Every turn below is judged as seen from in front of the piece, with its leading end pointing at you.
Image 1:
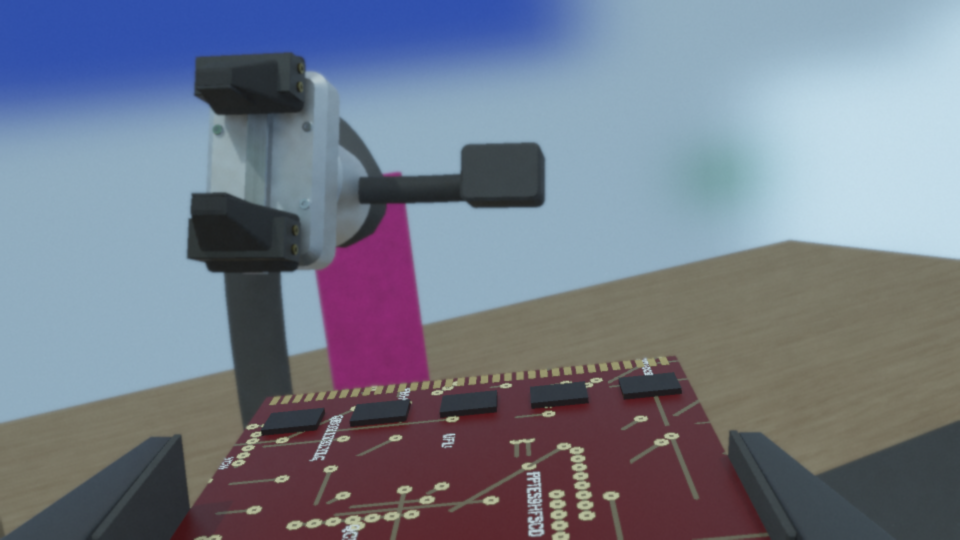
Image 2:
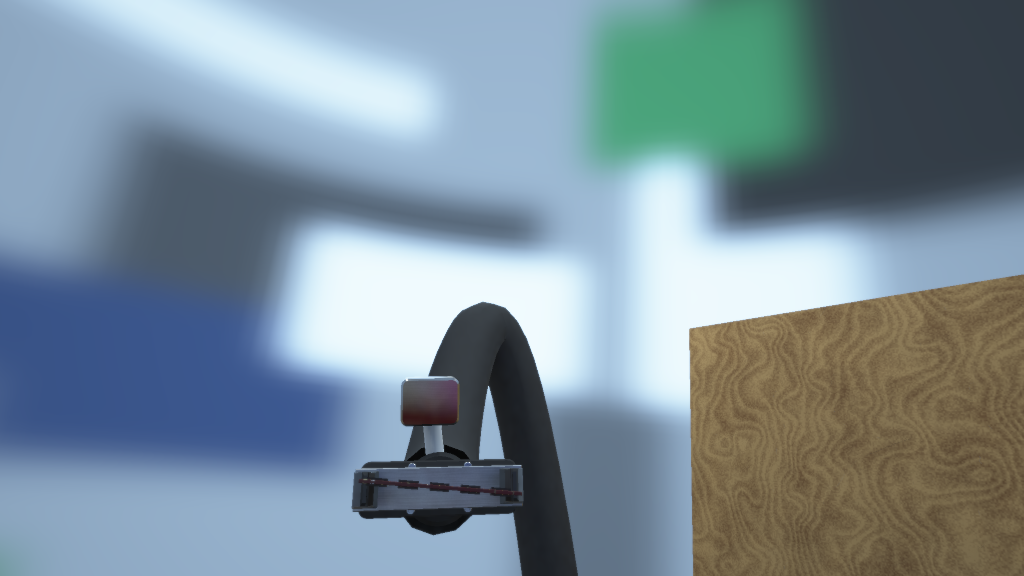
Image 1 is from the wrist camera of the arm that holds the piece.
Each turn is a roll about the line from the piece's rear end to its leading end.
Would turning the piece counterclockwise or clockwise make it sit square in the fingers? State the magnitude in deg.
6 degrees counterclockwise
